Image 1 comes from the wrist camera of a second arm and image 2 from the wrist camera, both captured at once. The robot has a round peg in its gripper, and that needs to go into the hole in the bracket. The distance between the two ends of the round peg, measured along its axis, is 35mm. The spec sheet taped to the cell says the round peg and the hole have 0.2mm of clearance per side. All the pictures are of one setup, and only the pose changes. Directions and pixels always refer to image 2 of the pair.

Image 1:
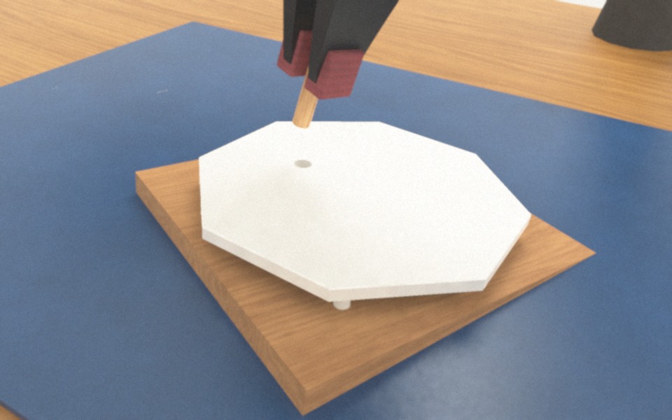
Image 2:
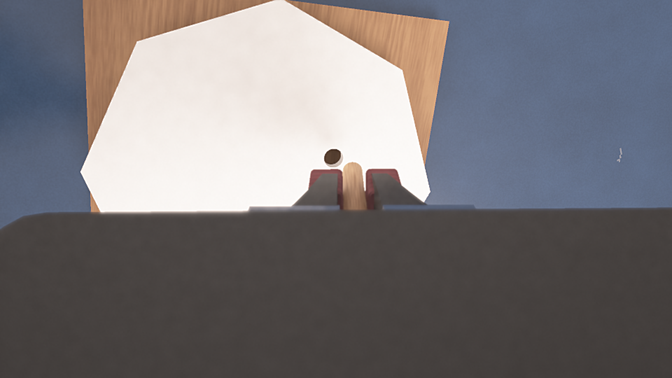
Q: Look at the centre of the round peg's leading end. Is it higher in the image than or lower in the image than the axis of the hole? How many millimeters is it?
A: 0.9 mm lower
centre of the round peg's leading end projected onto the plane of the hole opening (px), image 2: (344, 160)

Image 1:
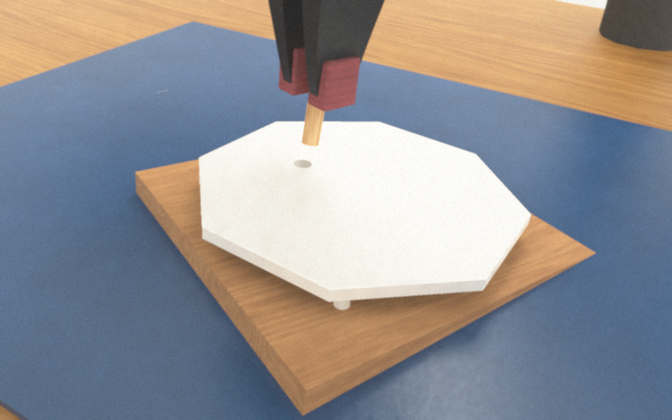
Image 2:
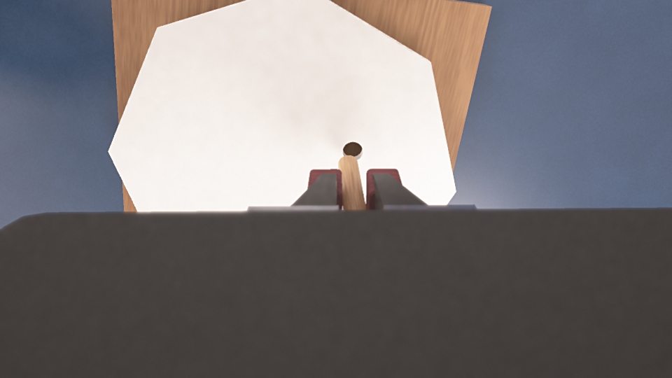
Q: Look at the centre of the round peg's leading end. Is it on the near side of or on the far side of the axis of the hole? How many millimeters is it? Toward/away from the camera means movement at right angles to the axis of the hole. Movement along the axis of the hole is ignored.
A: 1.1 mm to the far side
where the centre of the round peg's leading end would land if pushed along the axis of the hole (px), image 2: (347, 155)

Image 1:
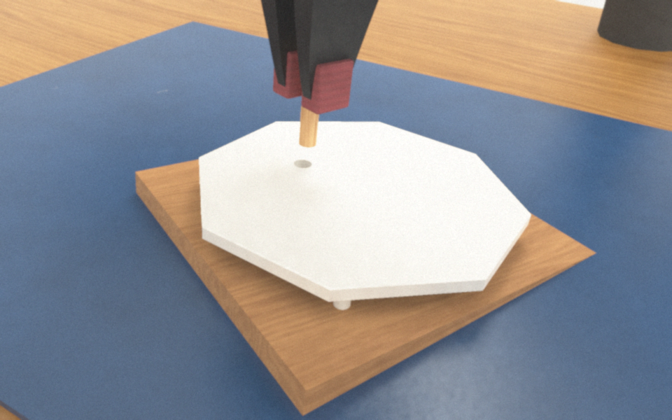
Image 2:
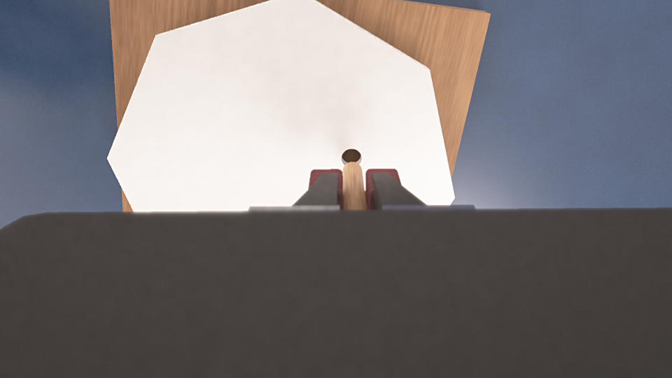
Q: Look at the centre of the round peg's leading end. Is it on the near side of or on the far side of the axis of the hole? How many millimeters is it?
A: 1.6 mm to the far side
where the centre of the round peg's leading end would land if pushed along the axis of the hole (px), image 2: (351, 162)

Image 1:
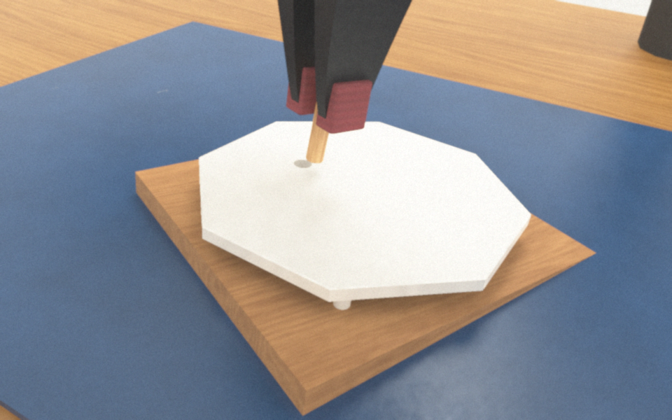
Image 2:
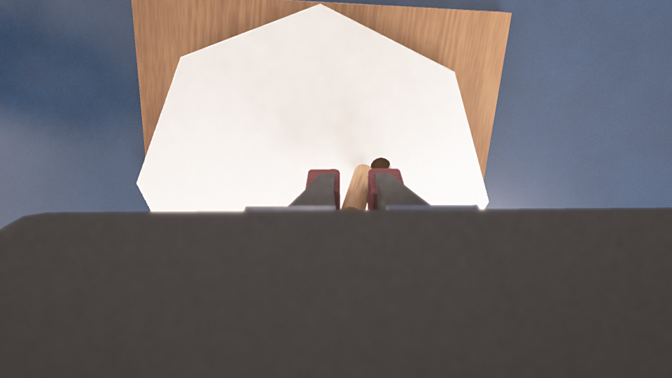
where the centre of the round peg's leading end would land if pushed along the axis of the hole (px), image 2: (362, 169)
